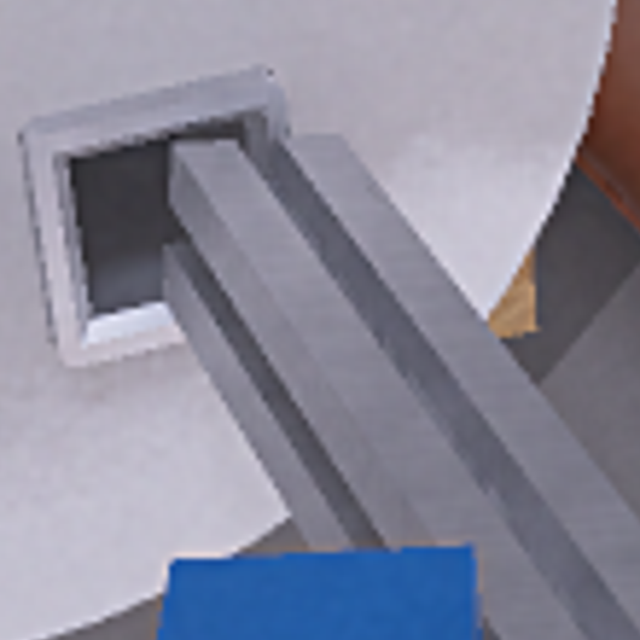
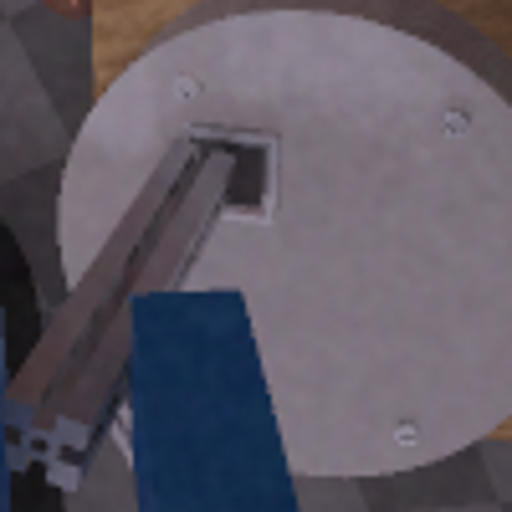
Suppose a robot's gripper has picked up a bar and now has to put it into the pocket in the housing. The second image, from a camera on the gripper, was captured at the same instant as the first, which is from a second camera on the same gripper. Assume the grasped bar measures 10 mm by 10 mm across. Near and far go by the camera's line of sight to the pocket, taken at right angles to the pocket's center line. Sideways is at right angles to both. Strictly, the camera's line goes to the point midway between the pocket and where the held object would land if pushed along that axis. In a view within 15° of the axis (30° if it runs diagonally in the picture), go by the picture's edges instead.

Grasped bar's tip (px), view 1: x=250, y=217
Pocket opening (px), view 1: x=171, y=226
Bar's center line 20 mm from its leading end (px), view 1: x=360, y=377
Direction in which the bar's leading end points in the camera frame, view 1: [-0.35, -0.55, 0.76]
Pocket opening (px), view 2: x=228, y=176
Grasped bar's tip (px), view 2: x=199, y=174
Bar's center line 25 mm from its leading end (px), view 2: x=155, y=249
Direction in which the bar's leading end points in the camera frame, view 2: [0.39, -0.55, 0.74]
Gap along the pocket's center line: 0.001 m
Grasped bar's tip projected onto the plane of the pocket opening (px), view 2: x=201, y=172
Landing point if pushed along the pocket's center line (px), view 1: x=246, y=210

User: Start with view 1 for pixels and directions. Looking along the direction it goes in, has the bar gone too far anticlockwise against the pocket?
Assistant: No

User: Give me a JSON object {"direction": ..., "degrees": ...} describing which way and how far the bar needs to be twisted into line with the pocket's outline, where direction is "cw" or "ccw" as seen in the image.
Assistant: {"direction": "ccw", "degrees": 10}

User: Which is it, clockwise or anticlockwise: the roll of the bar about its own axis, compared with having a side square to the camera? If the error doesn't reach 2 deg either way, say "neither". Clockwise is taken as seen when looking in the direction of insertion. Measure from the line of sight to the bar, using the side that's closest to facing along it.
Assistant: Clockwise

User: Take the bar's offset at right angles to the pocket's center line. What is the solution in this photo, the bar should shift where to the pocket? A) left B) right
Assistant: A

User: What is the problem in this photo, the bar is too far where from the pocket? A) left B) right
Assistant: B

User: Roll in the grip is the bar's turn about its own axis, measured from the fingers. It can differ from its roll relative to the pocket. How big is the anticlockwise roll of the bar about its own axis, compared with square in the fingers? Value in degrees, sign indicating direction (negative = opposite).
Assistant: -10

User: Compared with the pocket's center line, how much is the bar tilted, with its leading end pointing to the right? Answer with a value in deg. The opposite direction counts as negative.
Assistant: 0

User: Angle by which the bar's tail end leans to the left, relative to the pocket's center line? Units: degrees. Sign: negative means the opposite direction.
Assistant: 0
